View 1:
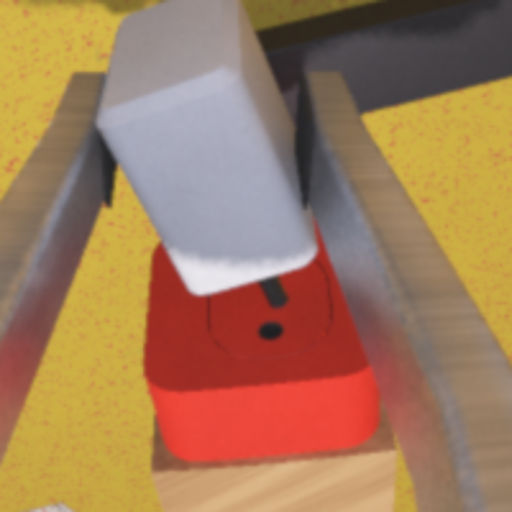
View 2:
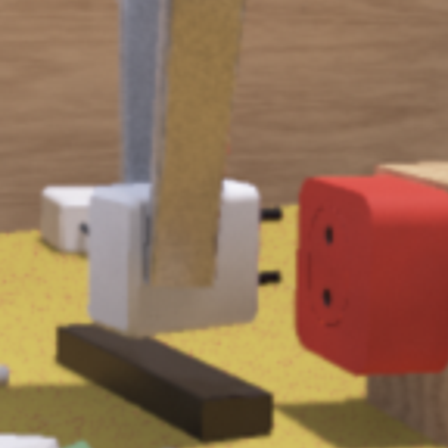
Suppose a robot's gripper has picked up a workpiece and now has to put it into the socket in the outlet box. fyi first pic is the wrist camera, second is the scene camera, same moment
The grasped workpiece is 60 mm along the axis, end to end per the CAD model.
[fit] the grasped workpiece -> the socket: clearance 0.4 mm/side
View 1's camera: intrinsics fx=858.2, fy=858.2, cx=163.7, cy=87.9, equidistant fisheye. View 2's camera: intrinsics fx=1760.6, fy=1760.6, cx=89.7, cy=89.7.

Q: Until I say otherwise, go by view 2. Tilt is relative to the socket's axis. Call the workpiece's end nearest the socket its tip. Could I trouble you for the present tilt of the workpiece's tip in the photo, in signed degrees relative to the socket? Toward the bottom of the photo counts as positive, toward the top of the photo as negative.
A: -4°
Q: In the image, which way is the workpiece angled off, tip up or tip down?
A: Tip up
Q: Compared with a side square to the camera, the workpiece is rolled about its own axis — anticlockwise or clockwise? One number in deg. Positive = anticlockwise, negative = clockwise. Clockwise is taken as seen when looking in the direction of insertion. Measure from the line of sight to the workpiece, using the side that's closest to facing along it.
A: -12
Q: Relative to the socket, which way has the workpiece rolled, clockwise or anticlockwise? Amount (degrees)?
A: 0°
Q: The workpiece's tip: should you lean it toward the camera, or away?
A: toward
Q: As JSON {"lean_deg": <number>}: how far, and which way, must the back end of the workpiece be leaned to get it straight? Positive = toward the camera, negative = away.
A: {"lean_deg": -14}
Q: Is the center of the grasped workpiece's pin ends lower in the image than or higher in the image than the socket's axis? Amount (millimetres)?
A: Higher, 6.5 mm
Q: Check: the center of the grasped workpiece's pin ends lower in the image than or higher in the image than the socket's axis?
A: Higher
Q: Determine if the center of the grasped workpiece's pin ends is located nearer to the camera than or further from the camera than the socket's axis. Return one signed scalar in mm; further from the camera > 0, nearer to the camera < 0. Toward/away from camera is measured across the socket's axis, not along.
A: 1.8
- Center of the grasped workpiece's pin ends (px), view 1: [277, 272]
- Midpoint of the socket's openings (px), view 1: [268, 301]
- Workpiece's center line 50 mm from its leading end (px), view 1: [188, 86]
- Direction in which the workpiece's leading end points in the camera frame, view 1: [0.40, 0.80, 0.44]
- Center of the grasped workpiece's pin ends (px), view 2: [279, 245]
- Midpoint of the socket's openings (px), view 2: [328, 266]
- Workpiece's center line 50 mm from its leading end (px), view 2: [139, 259]
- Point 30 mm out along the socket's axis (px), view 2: [235, 268]
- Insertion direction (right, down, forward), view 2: [0.96, 0.01, 0.29]
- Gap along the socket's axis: 14.8 mm
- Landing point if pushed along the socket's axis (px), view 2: [324, 244]
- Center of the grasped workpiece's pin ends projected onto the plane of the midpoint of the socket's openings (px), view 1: [282, 318]
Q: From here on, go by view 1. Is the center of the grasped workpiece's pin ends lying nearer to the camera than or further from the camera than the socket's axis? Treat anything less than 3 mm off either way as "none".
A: Nearer
